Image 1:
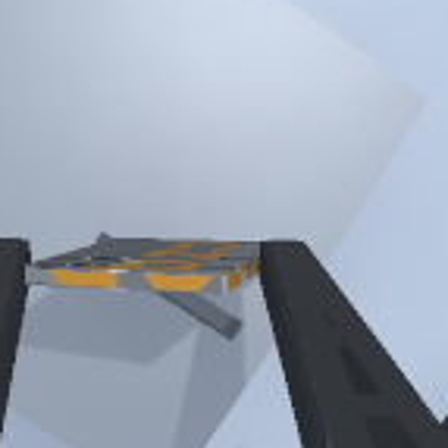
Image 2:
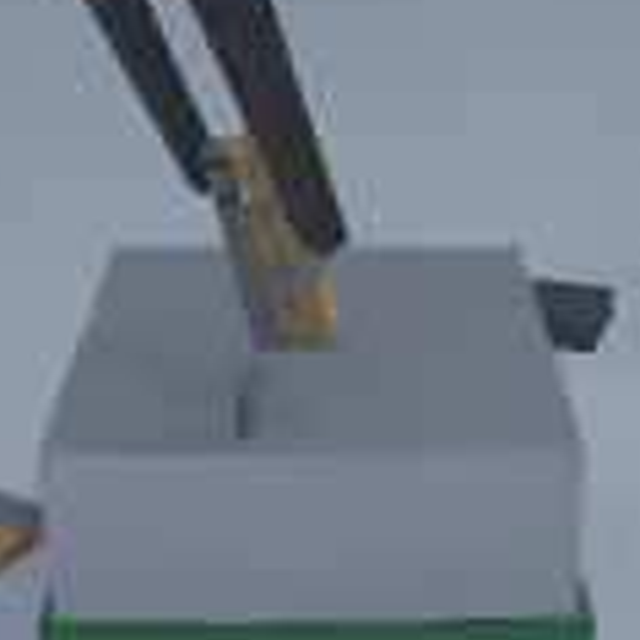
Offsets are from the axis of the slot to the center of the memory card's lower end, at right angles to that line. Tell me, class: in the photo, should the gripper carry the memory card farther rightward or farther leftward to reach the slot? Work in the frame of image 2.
It should carry it farther leftward.
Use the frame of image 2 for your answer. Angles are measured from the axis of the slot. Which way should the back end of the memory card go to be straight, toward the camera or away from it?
Toward the camera, by 14.9°.
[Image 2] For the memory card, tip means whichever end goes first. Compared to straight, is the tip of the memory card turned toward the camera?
Yes
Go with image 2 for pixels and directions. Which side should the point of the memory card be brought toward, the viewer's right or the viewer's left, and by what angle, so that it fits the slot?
The viewer's left, 14.2°
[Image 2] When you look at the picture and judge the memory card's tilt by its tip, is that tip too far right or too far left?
The tip is too far right.
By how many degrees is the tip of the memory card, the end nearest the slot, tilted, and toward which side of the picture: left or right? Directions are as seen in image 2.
14.2° to the right
